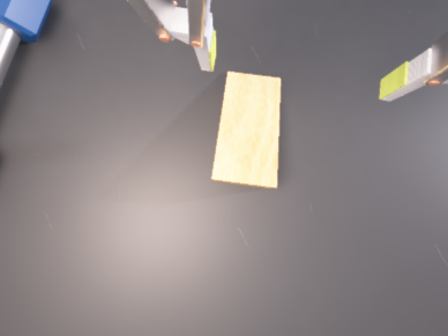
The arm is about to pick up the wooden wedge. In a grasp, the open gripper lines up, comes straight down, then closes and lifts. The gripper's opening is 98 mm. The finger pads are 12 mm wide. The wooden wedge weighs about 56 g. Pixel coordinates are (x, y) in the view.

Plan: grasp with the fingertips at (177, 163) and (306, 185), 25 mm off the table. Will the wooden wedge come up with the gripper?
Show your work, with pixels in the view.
Way in: clear.
The fingers overlap it by 15 mm from their tips.
Width at the pads: 44 mm
Once gripped, the pads press on it head-on.
Weight: about 56 g
Center of mass: (246, 142), 27 mm horizontally from the middle of where it's gripped
The pads can hold that.
Answer: Yes.
